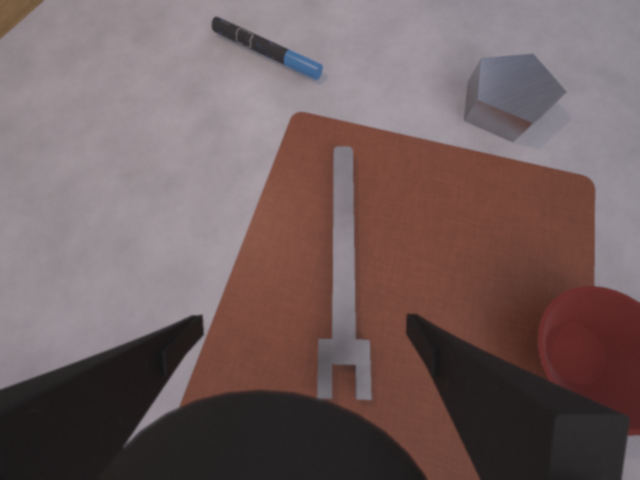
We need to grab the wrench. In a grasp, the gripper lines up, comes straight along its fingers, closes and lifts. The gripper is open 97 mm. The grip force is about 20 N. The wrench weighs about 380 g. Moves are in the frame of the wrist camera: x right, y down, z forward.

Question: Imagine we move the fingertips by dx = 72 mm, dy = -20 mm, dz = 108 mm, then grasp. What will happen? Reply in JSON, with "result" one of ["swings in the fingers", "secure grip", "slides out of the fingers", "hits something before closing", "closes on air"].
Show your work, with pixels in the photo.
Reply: Open fingertips: [338, 264] and [452, 263]
Their height above the table: 7 mm
Way in: a finger hits the wrench at [338, 271].
Answer: {"result": "hits something before closing"}
